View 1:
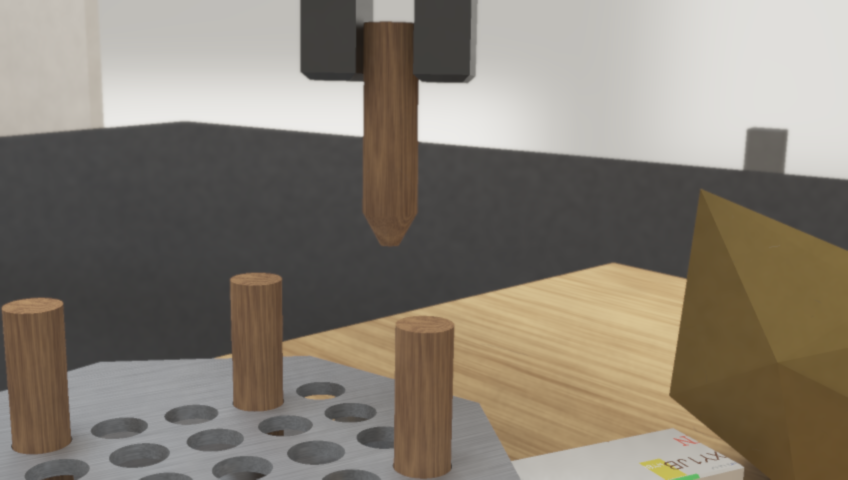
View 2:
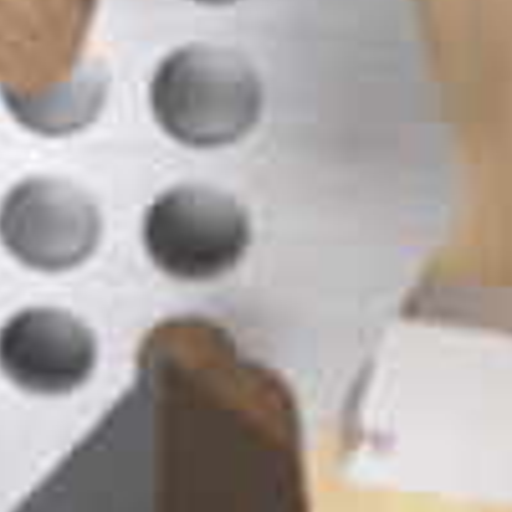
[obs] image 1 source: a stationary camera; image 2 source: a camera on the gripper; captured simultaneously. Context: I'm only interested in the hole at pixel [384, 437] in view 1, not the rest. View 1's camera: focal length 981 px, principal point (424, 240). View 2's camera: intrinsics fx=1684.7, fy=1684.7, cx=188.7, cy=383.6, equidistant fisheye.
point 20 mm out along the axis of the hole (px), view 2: (190, 310)
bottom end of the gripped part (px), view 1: (389, 244)
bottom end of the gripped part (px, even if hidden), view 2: (228, 381)
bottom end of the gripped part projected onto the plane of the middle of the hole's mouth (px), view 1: (387, 425)
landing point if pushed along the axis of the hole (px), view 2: (233, 193)
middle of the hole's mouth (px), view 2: (195, 233)
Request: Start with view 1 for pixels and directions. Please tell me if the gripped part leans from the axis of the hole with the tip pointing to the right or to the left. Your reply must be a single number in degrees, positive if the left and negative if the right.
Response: -0.1
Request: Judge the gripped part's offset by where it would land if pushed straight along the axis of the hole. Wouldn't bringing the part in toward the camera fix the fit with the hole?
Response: Yes
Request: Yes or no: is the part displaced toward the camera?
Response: No
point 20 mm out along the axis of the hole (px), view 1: (384, 355)
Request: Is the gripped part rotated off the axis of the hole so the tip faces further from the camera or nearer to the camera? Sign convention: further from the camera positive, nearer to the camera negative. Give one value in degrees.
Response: -3.5
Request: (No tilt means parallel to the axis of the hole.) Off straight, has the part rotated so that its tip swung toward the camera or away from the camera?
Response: Toward the camera
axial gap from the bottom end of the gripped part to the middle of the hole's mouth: 45 mm
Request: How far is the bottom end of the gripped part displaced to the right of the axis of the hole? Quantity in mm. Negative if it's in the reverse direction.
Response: 1
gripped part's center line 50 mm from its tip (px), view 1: (391, 24)
